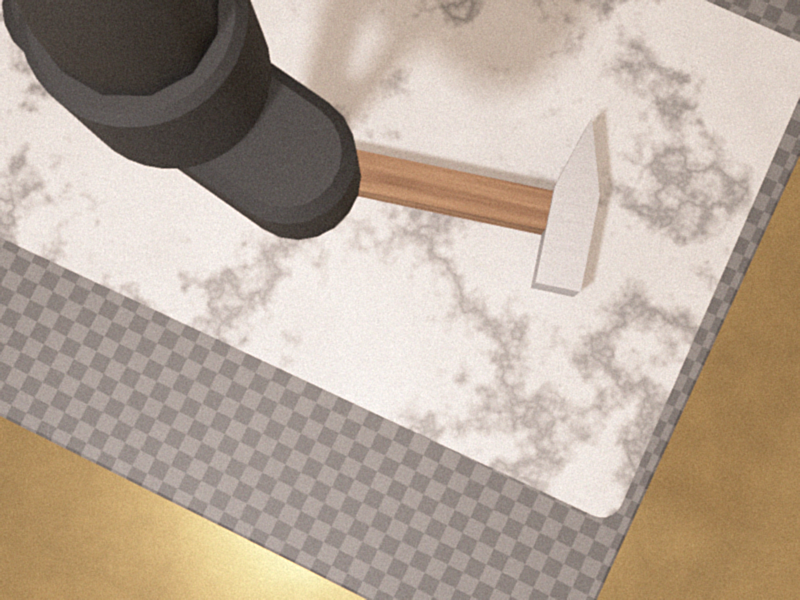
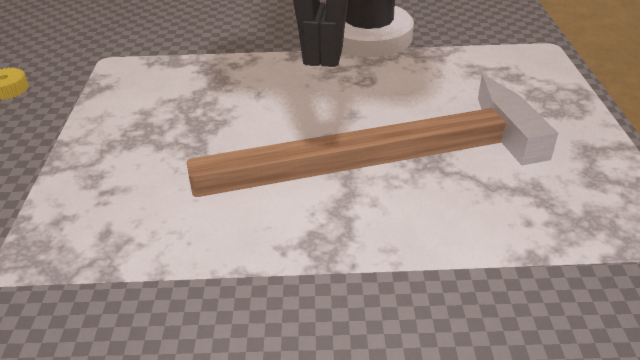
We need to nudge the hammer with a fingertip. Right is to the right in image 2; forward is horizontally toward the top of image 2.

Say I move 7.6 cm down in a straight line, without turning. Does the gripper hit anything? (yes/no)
no
